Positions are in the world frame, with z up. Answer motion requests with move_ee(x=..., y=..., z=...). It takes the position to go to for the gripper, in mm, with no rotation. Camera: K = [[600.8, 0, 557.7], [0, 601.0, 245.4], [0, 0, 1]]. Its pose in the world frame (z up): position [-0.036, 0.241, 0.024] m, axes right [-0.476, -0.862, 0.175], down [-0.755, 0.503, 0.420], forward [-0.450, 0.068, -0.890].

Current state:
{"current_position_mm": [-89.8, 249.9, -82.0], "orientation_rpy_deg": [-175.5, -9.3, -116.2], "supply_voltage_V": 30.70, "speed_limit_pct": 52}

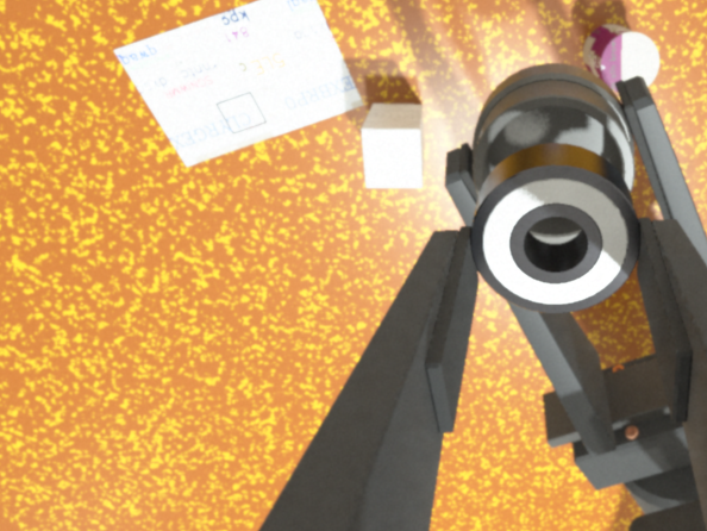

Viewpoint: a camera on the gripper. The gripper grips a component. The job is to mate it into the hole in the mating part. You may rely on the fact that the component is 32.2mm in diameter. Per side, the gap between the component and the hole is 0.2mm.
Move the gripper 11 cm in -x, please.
move_ee(x=-199.8, y=249.9, z=-82.0)
